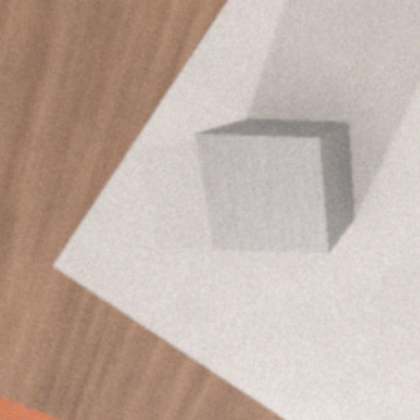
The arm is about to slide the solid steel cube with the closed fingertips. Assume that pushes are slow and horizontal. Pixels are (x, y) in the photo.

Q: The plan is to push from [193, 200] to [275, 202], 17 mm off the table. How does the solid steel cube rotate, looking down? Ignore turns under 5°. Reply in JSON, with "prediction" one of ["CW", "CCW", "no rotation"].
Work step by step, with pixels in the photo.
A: In the photo, it goes mostly right.
The center of mass is at [285, 182]. Projected to the push's height, it's at [291, 178].
The push's line passes below the center of mass.
Pushing right, below the center of mass, turns it counterclockwise.
Answer: {"prediction": "CCW"}
